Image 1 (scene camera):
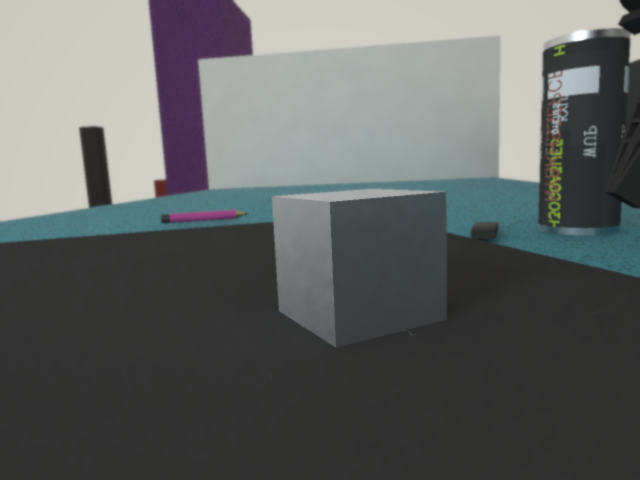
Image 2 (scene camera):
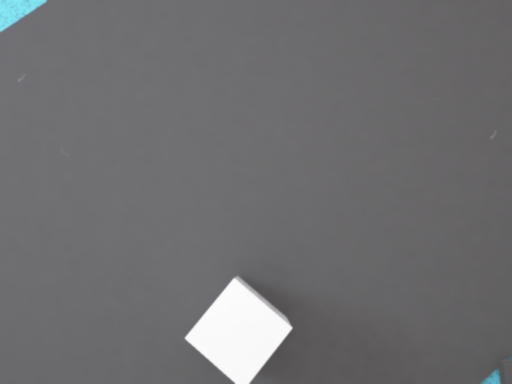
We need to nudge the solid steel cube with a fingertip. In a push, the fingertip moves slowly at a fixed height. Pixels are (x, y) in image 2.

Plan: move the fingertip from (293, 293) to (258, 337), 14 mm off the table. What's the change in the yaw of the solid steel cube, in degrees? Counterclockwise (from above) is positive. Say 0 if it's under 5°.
-44
